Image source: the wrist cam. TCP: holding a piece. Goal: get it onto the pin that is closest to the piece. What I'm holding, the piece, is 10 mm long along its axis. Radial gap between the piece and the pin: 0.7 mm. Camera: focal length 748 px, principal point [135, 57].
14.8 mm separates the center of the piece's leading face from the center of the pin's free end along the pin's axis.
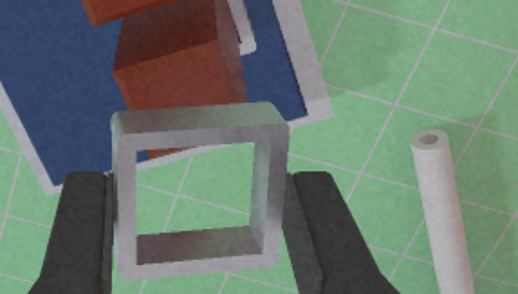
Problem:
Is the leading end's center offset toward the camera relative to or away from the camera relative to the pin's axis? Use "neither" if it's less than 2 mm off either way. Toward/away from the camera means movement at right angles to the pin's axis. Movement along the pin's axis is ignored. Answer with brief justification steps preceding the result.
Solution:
Leading end at [191, 177], pin at [182, 106]
Gap along the axis ≈ 14.8 mm
Pushed straight on, it lands at [191, 138]
Its miss has a component of 31.2 px away from the camera
Scale that way ≈ 3.95 px/mm
Offset = 31.2 / 3.95 = 7.9 mm
So: away
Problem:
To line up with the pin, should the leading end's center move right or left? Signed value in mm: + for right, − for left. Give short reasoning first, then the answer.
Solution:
Leading end at [191, 177], pin at [182, 106]
Gap along the axis ≈ 14.8 mm
Pushed straight on, it lands at [191, 138]
Its miss has a component of 9.0 px right
Scale that way ≈ 4.62 px/mm
Offset = 9.0 / 4.62 = 1.9 mm
So: -1.9
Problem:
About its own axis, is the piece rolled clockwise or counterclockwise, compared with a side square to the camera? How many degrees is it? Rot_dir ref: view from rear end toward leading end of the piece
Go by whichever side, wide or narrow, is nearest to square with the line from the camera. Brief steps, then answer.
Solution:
Across its leading end, its midline runs from [112, 184] to [269, 172]
Square to the camera, that would run from [117, 207] to [266, 148]
So it's rolled about 20° clockwise
So: clockwise, 20°
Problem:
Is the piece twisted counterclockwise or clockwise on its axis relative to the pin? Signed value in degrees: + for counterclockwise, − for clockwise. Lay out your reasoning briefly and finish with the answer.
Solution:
Across its leading end, its midline runs from [112, 184] to [269, 172]
Matched to the pin, that would run from [117, 208] to [265, 147]
So it's rolled about 21° clockwise
So: -21
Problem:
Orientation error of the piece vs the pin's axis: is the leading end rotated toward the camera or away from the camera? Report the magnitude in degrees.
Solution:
away, 4°
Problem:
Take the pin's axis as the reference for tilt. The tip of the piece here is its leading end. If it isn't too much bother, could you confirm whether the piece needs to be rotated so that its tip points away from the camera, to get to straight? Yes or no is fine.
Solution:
No
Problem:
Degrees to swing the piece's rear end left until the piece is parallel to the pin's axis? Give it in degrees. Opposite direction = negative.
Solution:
12
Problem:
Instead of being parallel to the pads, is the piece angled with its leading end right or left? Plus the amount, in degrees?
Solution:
left, 8°
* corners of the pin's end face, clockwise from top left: [123, 81], [212, 54], [240, 131], [155, 155]
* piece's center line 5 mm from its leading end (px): [197, 191]
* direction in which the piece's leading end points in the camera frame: [-0.14, -0.37, 0.92]
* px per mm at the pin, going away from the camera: 4.0
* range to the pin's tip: 16.1 cm
